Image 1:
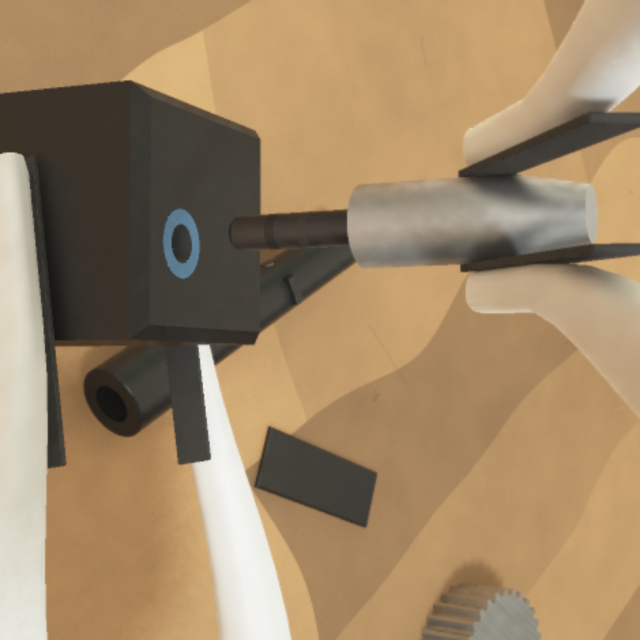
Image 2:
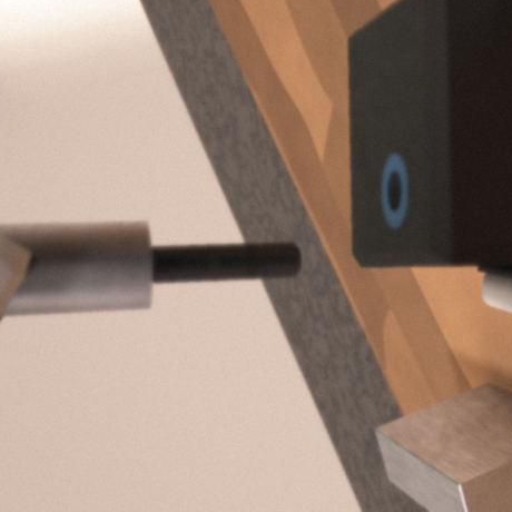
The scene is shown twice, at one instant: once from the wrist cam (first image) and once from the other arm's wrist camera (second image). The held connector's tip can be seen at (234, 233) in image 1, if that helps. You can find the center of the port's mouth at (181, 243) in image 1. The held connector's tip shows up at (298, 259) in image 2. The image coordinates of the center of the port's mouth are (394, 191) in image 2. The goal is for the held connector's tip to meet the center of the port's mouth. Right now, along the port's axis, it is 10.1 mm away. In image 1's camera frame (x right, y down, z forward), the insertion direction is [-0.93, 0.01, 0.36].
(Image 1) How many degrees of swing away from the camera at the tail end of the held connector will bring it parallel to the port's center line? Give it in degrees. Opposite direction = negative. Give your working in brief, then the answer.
Tip at (234, 233)
30 mm back along its center line: (527, 217)
If it were straight, that would be at (528, 220)
The difference has a component of 1.1 px towards the camera
At about 2.75 px/mm, that's 1.1 / 2.75 = 0.4 mm
Its tail end leans asin(0.4 / 30) = 1° that way, so its tip points away from the camera
=> 1
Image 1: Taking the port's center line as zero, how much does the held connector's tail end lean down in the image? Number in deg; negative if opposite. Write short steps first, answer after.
Tip at (234, 233)
30 mm back along its center line: (527, 217)
If it were straight, that would be at (528, 220)
The difference has a component of 3.0 px up in the image
At about 11.11 px/mm, that's 3.0 / 11.11 = 0.3 mm
Its tail end leans asin(0.3 / 30) = 1° that way, so its tip points down in the image
=> -1
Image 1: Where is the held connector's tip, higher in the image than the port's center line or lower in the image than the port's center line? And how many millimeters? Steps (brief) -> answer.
Tip at (234, 233), port at (181, 243)
Gap along the axis ≈ 10.1 mm
Pushed straight in, it lands at (147, 237)
Its miss has a component of 7.3 px up in the image
Scale that way ≈ 9.53 px/mm
Offset = 7.3 / 9.53 = 0.8 mm
=> Higher, 0.8 mm
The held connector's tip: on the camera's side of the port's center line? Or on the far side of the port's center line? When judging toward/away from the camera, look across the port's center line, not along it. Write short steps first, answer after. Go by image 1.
Image 1: tip at (234, 233), port at (181, 243)
Image 2: tip at (298, 259), port at (394, 191)
Let g be the gap along the axis, d the offset away from image 1's camera, and s the offset downward in image 1
s ≈ -0.8 mm
In image 1 it looks 5.3 mm out along the axis: 0.86 g + 0.51 d = 5.3
In image 2 it looks 6.7 mm across the axis (down is positive): -0.98 d - 0.2 s = 6.7
Solving: g = 10.1 mm, d = -6.7 mm
=> Camera's side
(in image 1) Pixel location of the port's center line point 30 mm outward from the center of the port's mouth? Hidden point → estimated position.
(445, 232)
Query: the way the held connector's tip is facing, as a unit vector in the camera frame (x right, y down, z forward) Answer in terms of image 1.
[-0.93, 0.02, 0.37]
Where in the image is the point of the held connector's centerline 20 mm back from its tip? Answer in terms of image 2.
(78, 267)
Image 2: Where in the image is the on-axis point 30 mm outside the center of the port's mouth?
(77, 188)
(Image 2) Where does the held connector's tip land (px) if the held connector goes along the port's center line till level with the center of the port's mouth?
(396, 257)
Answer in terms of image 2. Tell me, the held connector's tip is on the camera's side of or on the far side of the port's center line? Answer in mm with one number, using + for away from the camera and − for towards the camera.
-0.3
